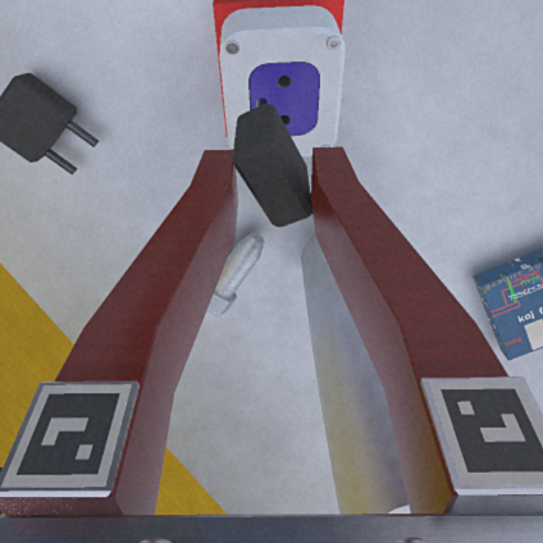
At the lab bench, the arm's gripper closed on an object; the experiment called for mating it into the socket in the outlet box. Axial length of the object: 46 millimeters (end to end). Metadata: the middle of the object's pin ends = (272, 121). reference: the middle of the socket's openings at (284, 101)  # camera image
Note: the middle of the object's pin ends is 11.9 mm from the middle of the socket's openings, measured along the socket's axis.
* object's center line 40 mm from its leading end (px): (273, 179)
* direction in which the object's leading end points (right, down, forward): [0.01, -0.56, 0.83]
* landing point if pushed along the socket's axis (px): (271, 105)
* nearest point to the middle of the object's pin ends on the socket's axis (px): (286, 117)
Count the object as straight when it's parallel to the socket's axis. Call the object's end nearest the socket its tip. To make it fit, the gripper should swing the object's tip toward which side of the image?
Left
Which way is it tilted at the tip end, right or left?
right
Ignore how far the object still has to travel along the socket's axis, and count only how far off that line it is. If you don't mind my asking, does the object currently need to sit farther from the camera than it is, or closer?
closer
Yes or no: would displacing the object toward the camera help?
Yes
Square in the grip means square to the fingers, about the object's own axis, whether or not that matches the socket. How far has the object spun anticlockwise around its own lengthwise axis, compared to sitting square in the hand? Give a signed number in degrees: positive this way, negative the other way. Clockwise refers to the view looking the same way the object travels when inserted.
25
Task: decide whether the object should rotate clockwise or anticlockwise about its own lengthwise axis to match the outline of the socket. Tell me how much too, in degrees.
clockwise, 25°
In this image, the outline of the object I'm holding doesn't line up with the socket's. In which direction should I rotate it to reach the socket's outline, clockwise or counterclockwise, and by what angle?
Clockwise, 25°.
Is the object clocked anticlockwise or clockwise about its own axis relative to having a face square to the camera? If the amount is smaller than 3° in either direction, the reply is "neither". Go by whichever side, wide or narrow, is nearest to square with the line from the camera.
anticlockwise
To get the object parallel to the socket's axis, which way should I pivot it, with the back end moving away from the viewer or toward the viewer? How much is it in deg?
away, 6°
